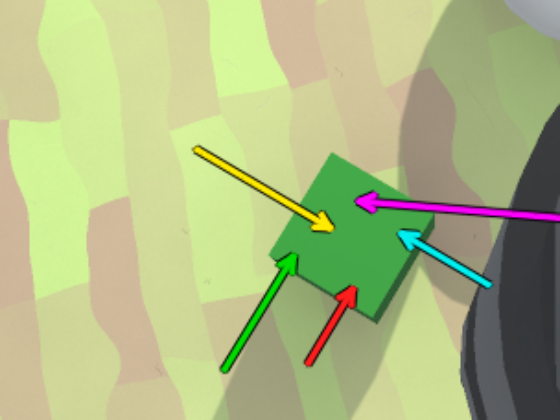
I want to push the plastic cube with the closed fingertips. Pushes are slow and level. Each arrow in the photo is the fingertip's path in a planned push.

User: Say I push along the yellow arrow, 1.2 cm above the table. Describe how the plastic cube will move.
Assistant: It slides along with almost no turn.
